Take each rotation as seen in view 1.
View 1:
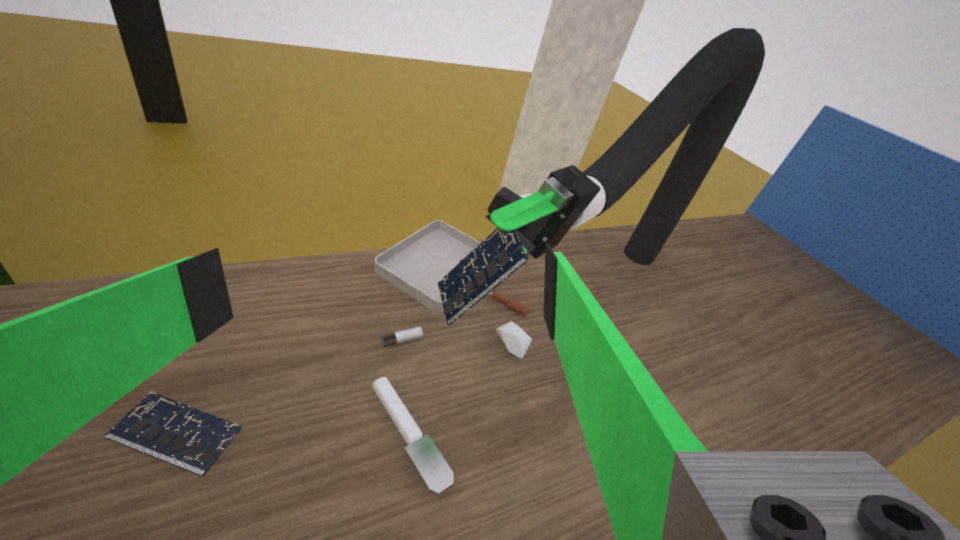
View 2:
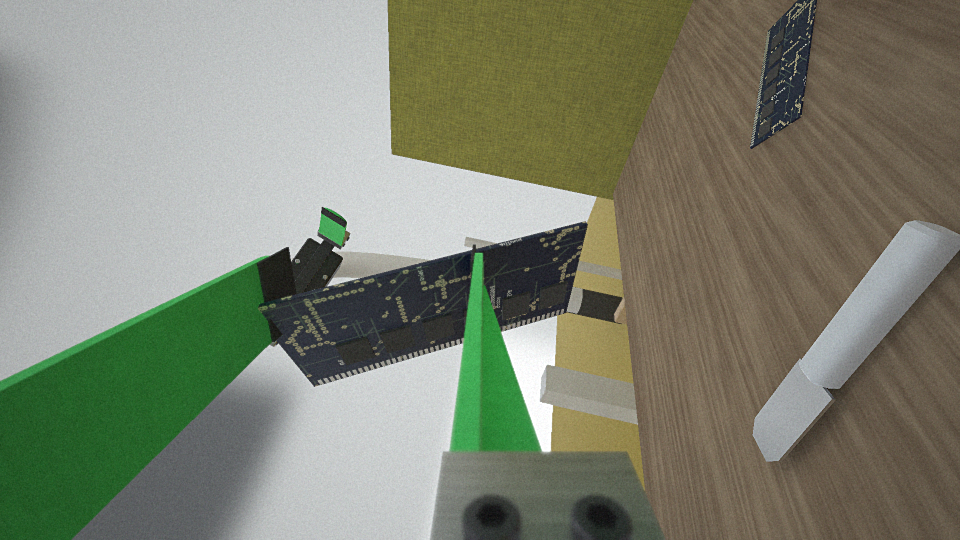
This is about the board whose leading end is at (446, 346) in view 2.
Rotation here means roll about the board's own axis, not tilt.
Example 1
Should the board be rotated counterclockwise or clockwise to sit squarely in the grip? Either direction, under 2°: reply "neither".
counterclockwise
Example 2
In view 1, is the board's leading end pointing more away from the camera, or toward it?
toward
